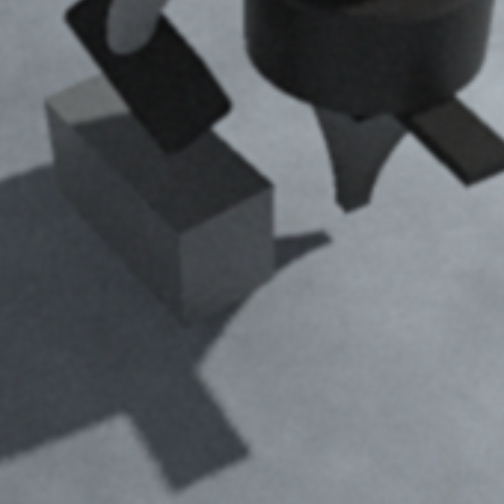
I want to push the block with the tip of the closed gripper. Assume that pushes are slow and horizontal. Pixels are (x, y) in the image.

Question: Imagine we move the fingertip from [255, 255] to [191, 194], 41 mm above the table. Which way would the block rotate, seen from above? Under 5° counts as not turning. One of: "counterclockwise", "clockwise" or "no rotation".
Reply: no rotation
